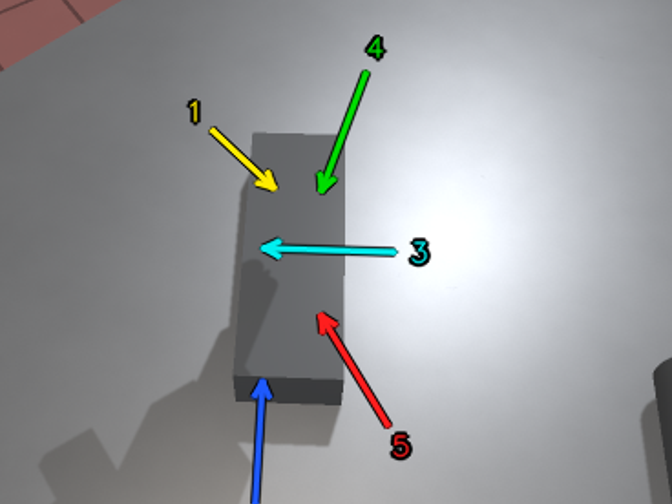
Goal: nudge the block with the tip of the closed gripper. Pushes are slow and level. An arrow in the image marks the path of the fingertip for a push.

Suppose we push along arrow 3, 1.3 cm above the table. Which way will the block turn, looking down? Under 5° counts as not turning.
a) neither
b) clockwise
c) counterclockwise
c
